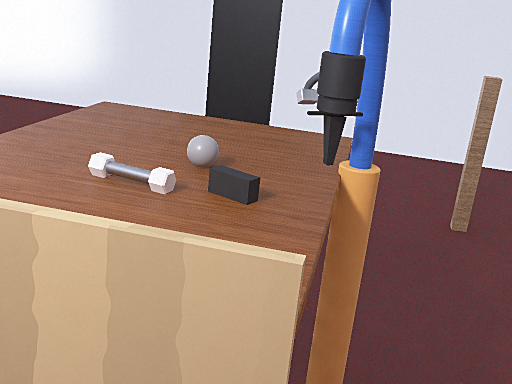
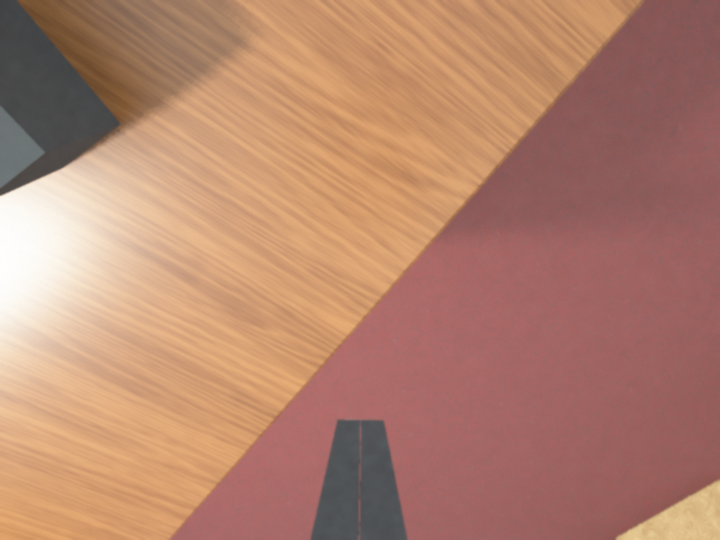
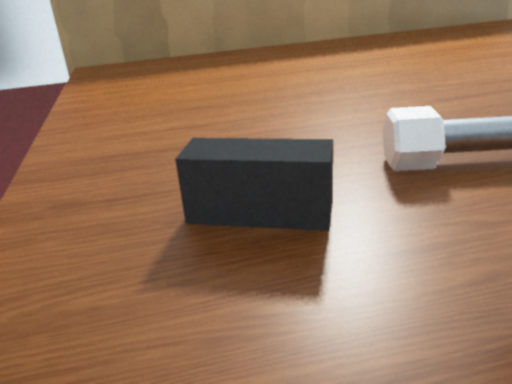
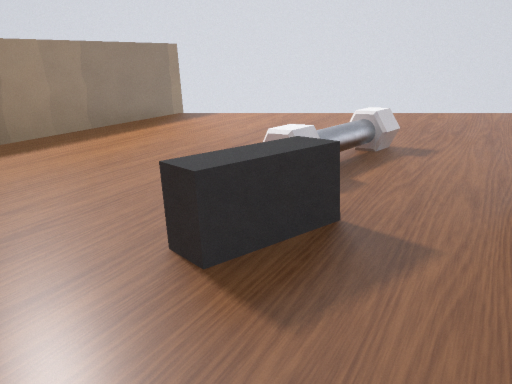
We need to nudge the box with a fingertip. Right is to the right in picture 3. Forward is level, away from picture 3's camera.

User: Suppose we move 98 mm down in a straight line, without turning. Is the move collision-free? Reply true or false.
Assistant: false
